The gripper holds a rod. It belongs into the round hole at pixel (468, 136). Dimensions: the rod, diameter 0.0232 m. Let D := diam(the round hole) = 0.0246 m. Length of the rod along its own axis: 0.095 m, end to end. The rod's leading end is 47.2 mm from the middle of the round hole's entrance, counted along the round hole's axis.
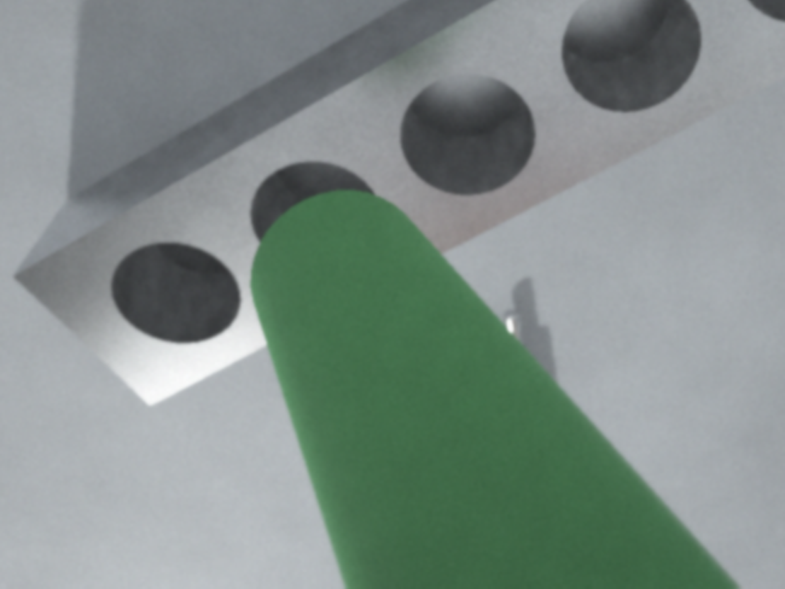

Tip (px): [340, 274]
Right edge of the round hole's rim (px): [535, 139]
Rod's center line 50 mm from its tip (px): [473, 503]
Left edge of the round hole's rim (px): [400, 133]
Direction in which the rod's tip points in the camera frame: [-0.38, -0.28, 0.88]
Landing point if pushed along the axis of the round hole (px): [365, 119]
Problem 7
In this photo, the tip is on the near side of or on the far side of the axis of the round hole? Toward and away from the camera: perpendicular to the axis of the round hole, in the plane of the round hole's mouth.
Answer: Near side
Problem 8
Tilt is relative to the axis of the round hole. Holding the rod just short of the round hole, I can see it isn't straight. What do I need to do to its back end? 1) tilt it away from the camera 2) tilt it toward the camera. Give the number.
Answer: 1
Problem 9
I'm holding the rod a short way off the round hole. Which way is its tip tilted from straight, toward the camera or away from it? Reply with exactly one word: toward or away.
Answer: away
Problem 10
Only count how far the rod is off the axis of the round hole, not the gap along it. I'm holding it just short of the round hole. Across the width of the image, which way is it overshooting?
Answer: To the left.
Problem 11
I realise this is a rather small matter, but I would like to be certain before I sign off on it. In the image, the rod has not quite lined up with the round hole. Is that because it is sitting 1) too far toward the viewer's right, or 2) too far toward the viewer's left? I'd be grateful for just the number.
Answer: 2
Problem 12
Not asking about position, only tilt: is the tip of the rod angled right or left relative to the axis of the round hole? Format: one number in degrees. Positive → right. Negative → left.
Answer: -17
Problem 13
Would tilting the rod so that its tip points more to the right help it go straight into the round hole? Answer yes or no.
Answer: yes
